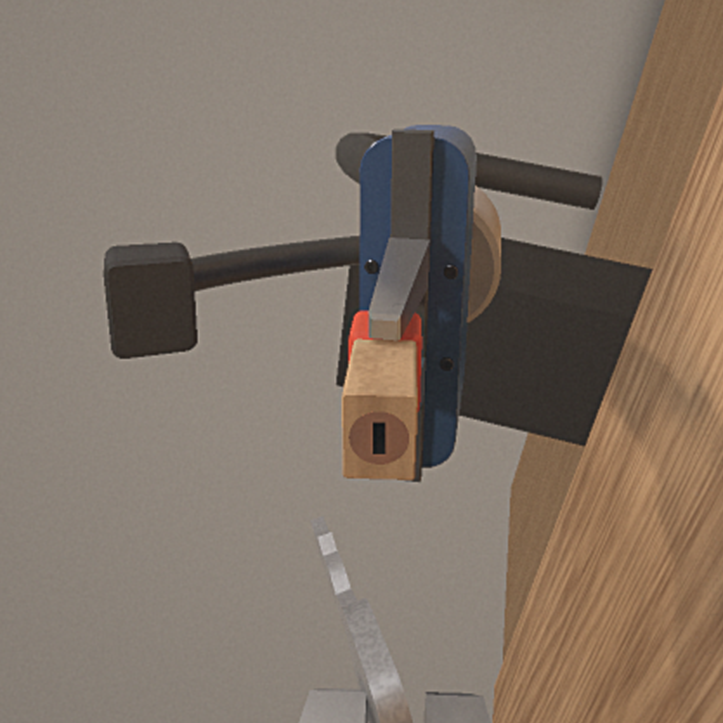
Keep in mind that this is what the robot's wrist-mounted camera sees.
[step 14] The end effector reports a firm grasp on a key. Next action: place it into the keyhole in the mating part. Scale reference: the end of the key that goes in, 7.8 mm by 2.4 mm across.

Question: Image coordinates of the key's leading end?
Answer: (318, 523)
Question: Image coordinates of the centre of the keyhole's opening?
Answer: (379, 438)
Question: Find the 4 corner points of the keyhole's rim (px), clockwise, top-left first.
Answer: (372, 421), (386, 422), (385, 454), (372, 454)
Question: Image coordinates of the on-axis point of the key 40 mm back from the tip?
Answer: (384, 710)
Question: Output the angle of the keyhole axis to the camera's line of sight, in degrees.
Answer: 32.6 degrees
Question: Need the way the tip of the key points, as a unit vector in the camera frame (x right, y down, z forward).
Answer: [-0.33, -0.20, 0.93]
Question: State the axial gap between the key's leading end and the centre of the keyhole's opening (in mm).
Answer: 28 mm
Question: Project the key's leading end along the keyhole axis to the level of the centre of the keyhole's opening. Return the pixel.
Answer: (335, 439)
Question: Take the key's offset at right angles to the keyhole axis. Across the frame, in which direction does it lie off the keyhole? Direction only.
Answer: left
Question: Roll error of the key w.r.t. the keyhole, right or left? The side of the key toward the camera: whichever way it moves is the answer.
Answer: left
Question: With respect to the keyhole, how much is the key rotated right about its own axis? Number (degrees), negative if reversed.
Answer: -9.8
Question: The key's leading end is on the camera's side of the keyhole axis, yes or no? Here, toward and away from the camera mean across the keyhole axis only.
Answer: no
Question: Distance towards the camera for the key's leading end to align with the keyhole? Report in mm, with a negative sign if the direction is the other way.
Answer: 2
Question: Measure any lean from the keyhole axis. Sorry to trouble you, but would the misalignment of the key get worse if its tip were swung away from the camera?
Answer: Yes
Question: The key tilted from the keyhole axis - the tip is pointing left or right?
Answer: left
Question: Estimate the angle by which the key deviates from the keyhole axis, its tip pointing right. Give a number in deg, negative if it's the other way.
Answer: -19.4
